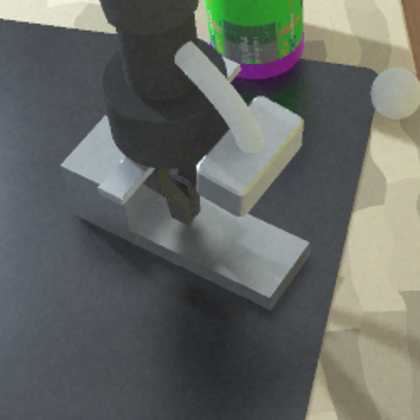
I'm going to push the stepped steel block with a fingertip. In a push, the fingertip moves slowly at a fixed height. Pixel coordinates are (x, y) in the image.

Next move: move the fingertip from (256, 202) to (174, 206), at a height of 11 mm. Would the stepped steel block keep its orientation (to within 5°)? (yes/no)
no
